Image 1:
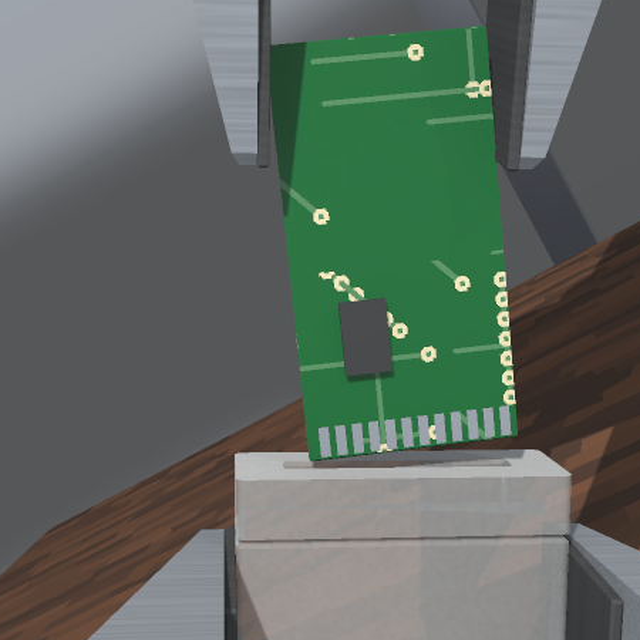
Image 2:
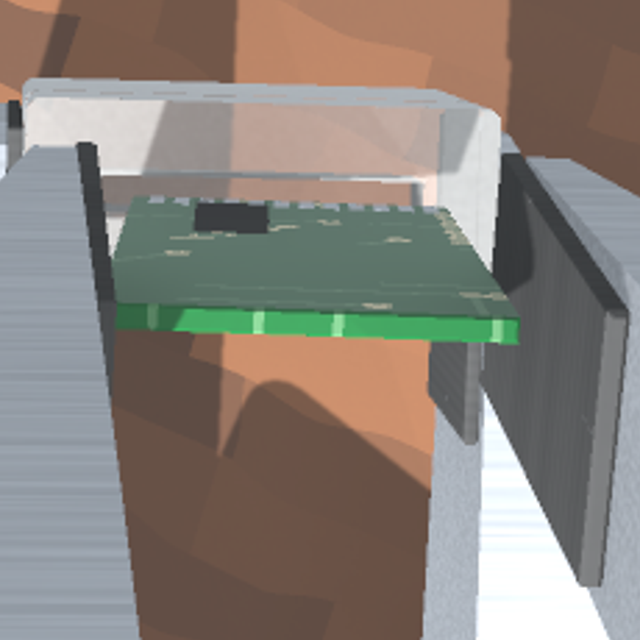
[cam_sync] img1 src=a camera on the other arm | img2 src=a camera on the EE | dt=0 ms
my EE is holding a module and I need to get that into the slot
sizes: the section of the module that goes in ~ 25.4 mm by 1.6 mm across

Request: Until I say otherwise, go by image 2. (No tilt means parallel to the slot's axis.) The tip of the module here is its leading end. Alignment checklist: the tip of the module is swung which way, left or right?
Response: right
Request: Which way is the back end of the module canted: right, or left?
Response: It's canted left.
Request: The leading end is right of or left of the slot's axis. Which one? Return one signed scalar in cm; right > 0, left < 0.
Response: 0.18
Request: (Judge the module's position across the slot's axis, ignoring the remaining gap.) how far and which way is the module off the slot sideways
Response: 1.8 mm right
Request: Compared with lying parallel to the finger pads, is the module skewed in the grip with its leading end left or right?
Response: right
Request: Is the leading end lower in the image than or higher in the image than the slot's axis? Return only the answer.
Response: lower
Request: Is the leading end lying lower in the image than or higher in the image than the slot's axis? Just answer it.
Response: lower
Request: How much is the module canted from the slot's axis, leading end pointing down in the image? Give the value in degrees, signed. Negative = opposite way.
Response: -1
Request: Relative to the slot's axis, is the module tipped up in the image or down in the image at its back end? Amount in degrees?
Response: down, 1 degree
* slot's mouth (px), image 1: (397, 463)
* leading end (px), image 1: (413, 448)
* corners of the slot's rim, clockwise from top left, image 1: (286, 462), (502, 460), (508, 465), (287, 468)
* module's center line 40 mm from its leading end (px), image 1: (382, 111)
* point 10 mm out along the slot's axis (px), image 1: (398, 382)
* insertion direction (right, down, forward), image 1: [-0.01, 0.99, 0.13]
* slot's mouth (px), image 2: (263, 197)
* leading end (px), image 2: (289, 210)
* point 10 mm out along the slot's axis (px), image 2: (279, 213)
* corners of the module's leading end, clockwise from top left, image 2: (133, 195), (445, 206), (444, 226), (132, 214)
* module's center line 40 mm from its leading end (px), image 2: (303, 298)
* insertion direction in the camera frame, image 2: [-0.12, 0.00, 0.99]
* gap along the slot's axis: 0.21 cm
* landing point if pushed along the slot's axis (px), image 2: (285, 207)
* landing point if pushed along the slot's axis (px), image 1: (413, 465)
